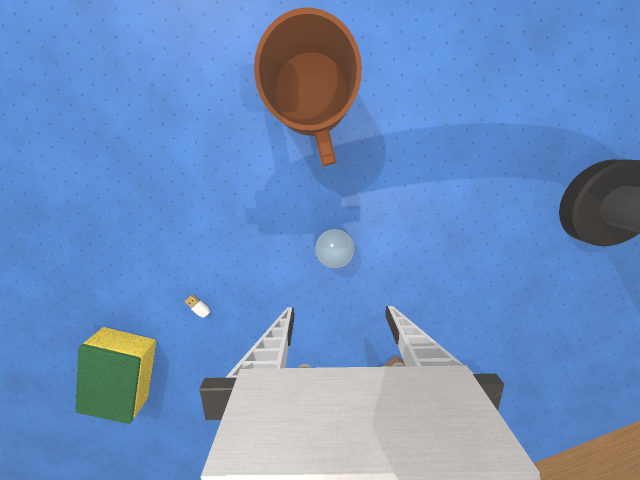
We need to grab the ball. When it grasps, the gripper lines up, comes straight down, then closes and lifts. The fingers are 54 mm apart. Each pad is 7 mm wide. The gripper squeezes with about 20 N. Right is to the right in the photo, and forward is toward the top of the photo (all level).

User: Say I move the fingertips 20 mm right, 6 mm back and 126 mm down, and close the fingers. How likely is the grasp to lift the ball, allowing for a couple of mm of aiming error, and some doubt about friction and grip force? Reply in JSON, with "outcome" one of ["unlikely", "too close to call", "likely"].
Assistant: {"outcome": "unlikely"}

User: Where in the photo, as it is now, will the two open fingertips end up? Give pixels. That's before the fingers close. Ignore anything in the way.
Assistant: [324, 249] and [376, 248]

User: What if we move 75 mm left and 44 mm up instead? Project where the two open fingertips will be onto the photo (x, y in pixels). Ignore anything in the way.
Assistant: [115, 367] and [237, 366]

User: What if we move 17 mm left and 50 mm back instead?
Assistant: [270, 379] and [353, 378]

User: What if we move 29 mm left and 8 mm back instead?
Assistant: [246, 323] and [336, 322]
